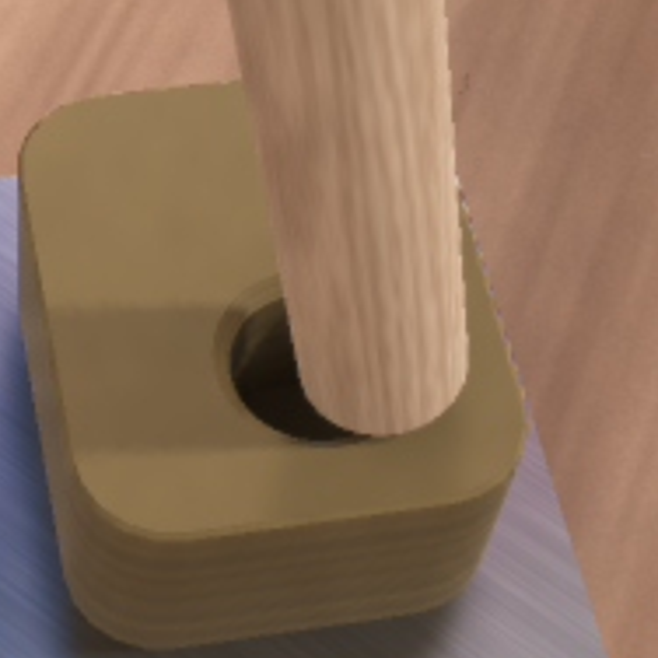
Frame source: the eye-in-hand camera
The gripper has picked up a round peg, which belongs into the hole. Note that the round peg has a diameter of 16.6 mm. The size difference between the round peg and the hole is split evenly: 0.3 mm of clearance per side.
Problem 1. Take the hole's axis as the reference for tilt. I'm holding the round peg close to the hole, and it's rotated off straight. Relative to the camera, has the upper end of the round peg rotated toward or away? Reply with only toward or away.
toward
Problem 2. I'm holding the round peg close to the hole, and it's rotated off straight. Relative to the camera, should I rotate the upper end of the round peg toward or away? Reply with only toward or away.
away
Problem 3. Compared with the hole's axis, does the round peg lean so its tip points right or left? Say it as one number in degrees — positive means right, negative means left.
11
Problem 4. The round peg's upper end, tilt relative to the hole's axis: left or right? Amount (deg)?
11° left
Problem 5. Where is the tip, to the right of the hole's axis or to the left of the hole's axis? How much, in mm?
6.5 mm right
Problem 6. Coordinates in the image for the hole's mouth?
(316, 356)
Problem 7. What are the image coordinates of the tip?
(382, 361)
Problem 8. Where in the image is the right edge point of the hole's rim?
(401, 376)
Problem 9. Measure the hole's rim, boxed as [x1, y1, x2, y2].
[230, 284, 401, 431]
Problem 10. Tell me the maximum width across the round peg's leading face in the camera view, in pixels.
169
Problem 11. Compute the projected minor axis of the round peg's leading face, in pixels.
143
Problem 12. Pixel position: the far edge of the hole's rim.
(333, 287)
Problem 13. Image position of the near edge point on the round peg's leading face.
(367, 434)
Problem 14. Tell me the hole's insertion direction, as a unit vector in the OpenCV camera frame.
[-0.03, 0.54, 0.84]
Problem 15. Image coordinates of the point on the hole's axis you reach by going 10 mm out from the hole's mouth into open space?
(327, 302)
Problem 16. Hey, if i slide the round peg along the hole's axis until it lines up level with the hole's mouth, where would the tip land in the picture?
(380, 371)
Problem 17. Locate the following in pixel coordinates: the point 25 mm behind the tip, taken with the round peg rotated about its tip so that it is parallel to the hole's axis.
(420, 216)
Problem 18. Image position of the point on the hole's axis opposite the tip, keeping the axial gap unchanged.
(318, 347)
